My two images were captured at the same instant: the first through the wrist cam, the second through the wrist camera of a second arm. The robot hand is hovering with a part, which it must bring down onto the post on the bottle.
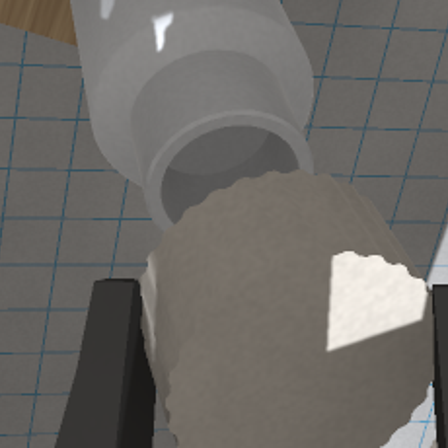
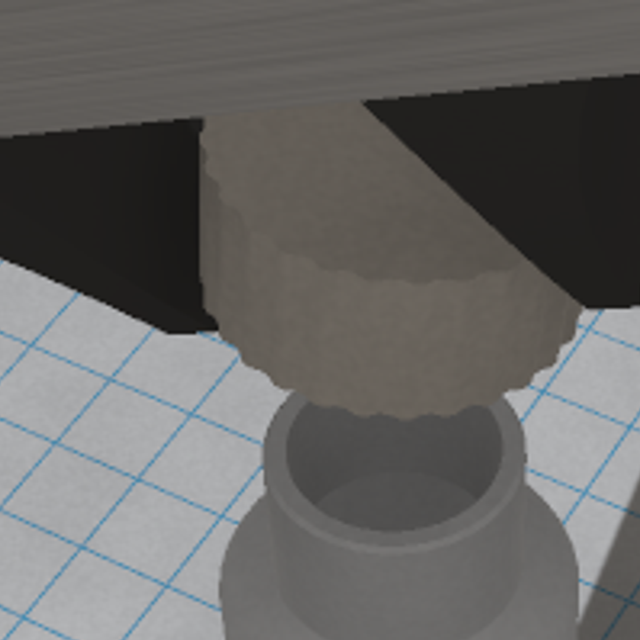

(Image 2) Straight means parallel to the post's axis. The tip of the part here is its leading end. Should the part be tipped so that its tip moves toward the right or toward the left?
Its tip should move toward the right.
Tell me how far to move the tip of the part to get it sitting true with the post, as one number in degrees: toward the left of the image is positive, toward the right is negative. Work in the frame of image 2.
-5°
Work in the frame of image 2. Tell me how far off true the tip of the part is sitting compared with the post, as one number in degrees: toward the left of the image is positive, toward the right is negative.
5°
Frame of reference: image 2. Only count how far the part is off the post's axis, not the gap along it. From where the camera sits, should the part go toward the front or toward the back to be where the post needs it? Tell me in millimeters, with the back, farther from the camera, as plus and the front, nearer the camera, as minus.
-1 mm
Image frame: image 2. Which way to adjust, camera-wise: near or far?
Near.
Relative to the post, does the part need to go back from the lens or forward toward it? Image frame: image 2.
Forward toward the lens, 1 mm.
